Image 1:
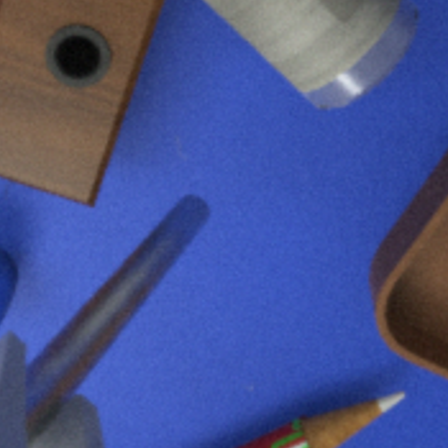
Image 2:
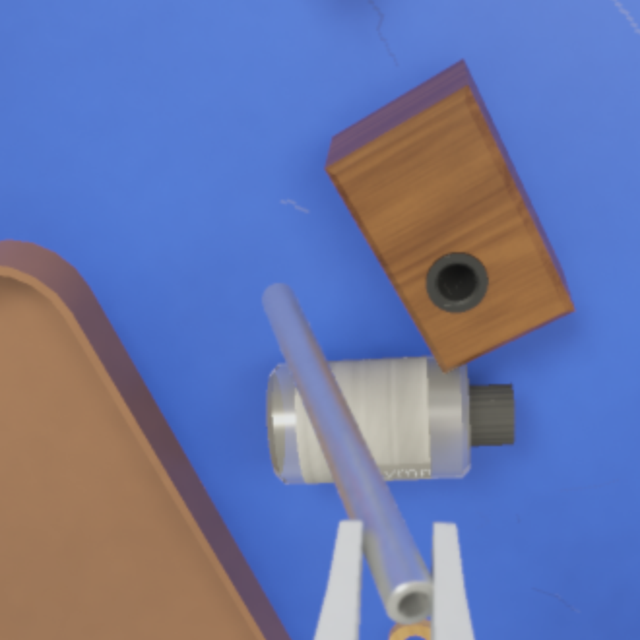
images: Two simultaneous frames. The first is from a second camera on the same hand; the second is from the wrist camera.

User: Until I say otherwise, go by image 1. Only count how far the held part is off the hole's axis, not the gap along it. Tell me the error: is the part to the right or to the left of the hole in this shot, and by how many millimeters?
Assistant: To the right, 32.0 millimeters
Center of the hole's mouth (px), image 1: (77, 57)
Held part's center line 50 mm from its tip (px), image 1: (123, 293)
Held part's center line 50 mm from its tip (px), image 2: (326, 407)

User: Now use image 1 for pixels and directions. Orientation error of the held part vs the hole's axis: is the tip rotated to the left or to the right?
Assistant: Right

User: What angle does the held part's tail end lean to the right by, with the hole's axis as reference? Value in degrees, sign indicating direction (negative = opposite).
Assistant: -14
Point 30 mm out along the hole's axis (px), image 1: (54, 112)
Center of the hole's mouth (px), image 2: (457, 284)

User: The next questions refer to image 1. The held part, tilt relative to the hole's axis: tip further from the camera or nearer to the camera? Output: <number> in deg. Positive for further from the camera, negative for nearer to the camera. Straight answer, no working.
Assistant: 10

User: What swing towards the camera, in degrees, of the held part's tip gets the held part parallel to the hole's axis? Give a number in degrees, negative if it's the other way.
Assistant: 10
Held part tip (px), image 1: (192, 211)
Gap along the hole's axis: 12.6 mm
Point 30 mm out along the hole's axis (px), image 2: (461, 341)
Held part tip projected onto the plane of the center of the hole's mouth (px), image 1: (195, 184)
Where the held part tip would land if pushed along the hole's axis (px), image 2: (285, 277)

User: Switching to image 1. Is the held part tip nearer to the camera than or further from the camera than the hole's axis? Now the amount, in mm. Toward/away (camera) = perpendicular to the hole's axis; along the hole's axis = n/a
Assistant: Further, 24.3 mm

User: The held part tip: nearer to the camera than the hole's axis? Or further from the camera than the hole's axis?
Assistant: Further
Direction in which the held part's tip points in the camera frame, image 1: [0.30, -0.22, 0.93]
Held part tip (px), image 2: (278, 299)
